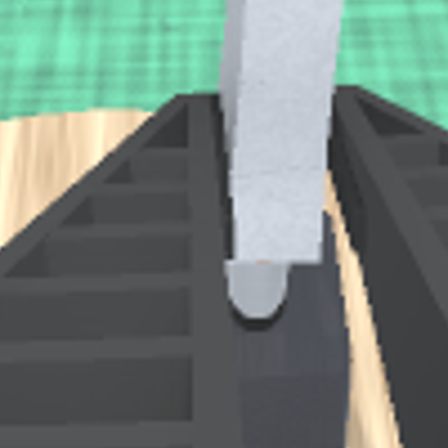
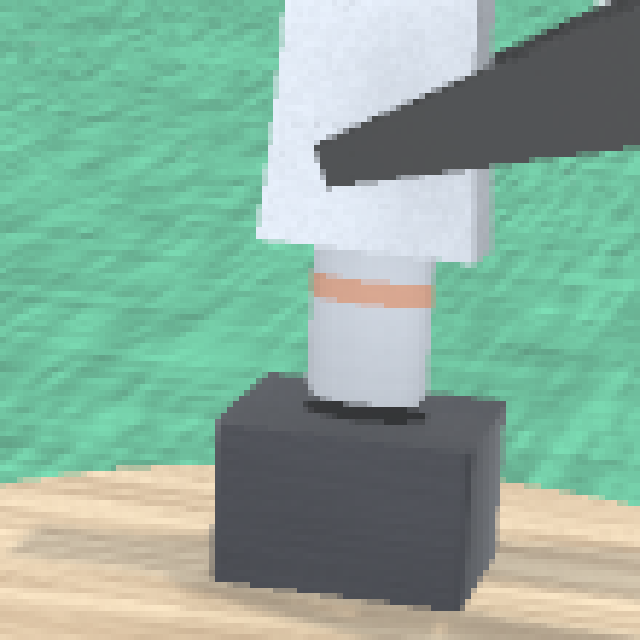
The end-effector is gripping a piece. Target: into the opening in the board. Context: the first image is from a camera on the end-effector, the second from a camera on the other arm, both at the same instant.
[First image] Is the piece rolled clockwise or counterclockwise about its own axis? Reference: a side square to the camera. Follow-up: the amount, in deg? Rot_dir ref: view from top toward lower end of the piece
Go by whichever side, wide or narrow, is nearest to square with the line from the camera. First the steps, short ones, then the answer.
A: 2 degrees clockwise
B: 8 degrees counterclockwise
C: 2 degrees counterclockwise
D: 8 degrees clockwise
Across its lower end, its midline runs from (227, 284) to (281, 283)
Square to the camera, that would run from (228, 281) to (281, 286)
So it's rolled about 8° counterclockwise
=> B
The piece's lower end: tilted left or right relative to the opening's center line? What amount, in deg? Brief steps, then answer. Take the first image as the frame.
Lower end at (254, 284)
30 mm back along its center line: (273, 86)
If it were straight, that would be at (252, 86)
The difference has a component of 21.0 px right
At about 9.79 px/mm, that's 21.0 / 9.79 = 2.1 mm
Its top leans asin(2.1 / 30) = 4° that way, so its lower end points left
=> 4 degrees left
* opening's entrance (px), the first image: (254, 291)
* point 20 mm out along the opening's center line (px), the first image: (253, 167)
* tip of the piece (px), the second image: (365, 399)
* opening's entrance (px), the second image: (365, 411)
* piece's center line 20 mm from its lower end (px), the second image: (378, 196)
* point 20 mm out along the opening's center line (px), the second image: (374, 211)
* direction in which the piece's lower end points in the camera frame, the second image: [-0.09, 0.93, 0.35]
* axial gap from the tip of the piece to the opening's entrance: 1.3 mm
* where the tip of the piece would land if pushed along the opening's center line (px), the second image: (364, 411)
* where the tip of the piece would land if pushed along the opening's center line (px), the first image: (254, 291)
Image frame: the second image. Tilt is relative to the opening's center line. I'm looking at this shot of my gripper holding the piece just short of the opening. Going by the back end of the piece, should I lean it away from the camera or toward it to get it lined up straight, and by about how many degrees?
Toward the camera, 4°
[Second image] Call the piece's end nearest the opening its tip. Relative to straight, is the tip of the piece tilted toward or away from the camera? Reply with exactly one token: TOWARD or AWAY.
TOWARD
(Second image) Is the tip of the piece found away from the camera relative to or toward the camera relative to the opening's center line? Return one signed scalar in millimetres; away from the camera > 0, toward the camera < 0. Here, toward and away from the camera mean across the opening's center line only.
0.0
